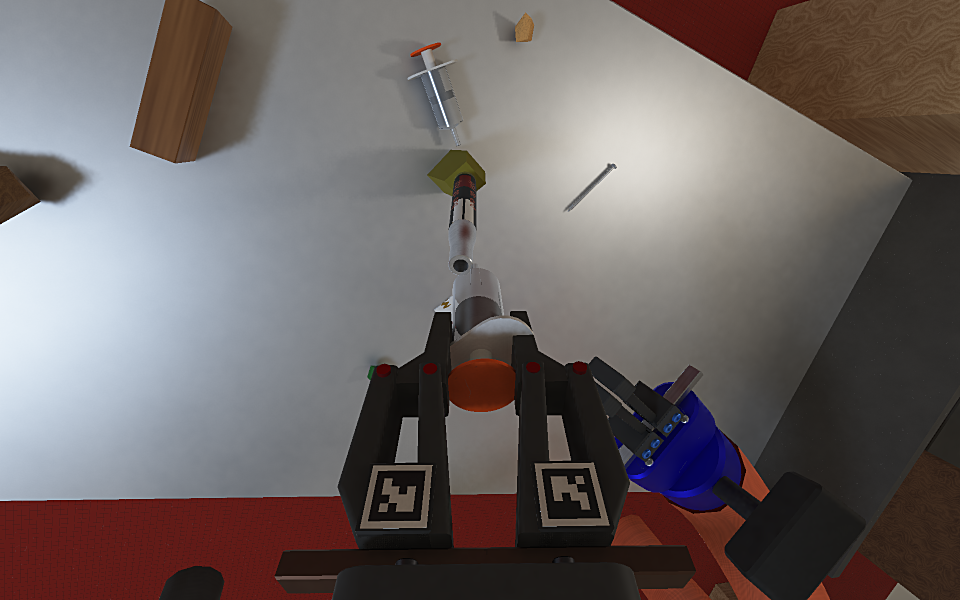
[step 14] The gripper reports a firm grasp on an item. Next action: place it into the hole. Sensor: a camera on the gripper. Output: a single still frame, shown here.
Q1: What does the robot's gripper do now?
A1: Swing the item's back end 2.1° left, pivoting on its tip. Shift the item 7.3 mm left and 7.0 mm farther from the camera. Then guide it straight in.
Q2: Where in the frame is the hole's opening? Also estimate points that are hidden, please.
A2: (460, 265)
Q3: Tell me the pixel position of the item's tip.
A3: (474, 266)
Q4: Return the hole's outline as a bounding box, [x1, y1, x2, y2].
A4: [453, 259, 468, 272]
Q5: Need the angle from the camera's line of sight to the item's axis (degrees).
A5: 32.9°
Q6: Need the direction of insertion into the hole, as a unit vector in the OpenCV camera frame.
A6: [-0.01, -0.60, 0.80]
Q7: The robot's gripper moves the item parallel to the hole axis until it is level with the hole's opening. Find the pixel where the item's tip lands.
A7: (474, 255)
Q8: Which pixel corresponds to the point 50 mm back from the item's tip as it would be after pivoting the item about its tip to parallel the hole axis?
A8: (474, 334)
